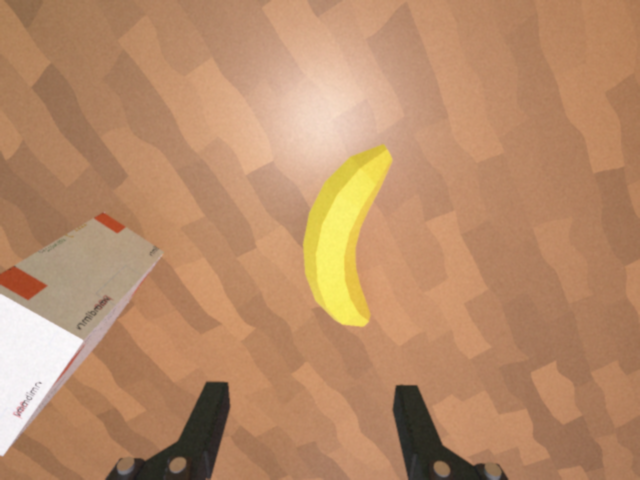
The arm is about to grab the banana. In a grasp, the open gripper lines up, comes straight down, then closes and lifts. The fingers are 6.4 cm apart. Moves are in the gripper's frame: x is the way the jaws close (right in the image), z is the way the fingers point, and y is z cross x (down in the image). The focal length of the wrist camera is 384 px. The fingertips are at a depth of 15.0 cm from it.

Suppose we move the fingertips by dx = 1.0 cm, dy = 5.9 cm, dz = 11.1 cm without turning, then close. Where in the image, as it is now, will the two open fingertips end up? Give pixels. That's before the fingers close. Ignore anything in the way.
(282, 341) and (371, 343)

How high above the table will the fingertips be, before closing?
1.1 cm

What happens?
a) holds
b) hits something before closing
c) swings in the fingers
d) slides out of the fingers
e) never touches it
e

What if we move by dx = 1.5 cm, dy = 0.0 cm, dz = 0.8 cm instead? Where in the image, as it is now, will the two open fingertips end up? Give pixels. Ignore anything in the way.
(271, 380) and (427, 383)

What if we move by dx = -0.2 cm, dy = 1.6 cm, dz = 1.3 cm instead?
(232, 400) and (379, 402)

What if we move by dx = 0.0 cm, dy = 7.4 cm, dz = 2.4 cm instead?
(248, 470) and (371, 471)

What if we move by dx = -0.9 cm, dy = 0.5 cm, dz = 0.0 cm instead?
(208, 403) and (370, 406)

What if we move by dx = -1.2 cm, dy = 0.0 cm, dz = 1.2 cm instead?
(208, 372) and (361, 375)

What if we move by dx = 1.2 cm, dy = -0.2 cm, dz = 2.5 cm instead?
(268, 349) and (410, 352)

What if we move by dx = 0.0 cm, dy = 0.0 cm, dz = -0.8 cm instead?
(225, 410) and (397, 413)

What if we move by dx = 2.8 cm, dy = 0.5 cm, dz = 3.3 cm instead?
(304, 352) and (438, 354)
